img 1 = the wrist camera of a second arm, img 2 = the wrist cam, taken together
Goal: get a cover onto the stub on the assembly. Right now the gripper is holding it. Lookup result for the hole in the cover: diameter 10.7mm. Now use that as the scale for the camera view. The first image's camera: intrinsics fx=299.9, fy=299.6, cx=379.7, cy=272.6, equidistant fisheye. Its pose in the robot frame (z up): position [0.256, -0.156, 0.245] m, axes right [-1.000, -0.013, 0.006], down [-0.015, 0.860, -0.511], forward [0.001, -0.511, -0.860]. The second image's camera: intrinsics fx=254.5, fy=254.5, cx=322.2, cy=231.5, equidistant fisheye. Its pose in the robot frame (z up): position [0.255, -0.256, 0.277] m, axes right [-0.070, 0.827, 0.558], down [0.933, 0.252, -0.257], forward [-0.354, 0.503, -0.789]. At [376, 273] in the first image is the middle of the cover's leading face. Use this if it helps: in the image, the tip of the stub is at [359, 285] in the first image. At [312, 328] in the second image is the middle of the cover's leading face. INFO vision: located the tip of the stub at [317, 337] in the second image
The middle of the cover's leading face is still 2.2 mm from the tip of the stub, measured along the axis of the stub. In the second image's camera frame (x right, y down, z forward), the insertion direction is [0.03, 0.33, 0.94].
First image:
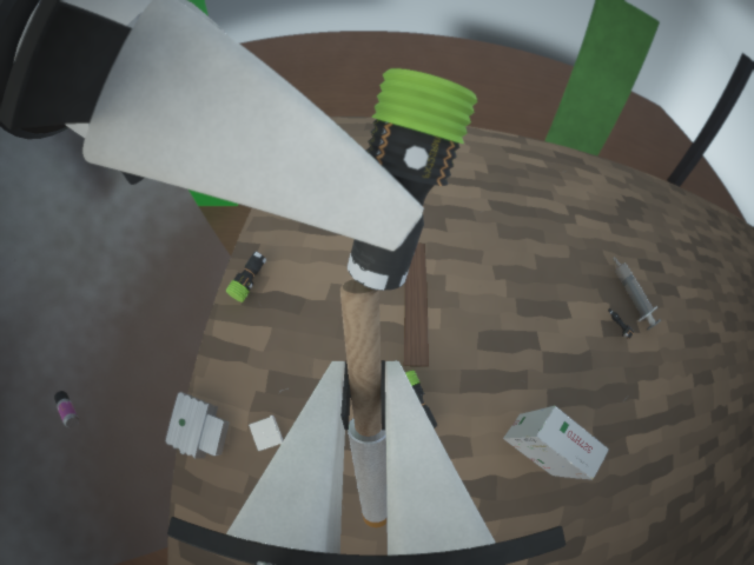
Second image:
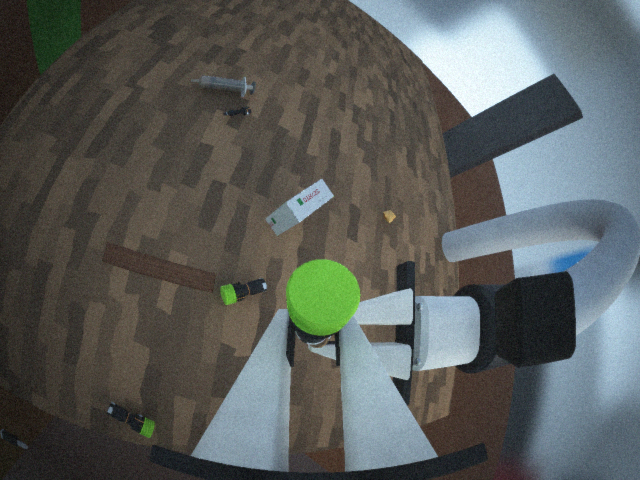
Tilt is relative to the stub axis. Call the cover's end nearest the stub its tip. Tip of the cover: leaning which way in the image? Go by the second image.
Left
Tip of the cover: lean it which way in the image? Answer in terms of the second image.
Right
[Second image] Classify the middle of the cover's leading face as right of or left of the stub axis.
left
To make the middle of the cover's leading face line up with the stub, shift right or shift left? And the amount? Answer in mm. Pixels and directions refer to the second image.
2.2 mm right
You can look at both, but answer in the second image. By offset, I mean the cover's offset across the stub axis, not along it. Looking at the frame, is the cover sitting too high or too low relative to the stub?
Too high
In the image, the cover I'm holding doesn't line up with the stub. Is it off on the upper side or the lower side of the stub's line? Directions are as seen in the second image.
upper
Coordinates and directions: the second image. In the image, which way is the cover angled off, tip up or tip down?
Tip down
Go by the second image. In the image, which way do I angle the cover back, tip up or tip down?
Tip up
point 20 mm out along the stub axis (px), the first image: [355, 207]
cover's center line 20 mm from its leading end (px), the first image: [397, 201]
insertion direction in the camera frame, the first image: [0.02, 0.91, 0.40]
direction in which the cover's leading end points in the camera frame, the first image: [-0.25, 0.83, 0.49]
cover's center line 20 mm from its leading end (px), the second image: [315, 317]
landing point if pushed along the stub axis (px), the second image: [312, 328]
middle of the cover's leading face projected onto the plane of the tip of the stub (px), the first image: [376, 281]
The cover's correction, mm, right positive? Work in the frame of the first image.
-4.4 mm
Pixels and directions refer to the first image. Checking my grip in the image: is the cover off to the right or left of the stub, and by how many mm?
Right, 4.4 mm
